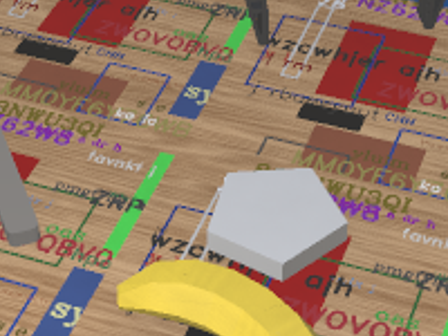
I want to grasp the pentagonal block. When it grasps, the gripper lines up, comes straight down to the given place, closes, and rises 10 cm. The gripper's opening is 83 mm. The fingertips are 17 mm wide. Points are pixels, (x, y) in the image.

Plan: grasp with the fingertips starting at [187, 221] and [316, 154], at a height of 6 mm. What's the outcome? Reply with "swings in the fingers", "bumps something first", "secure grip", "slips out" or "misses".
slips out
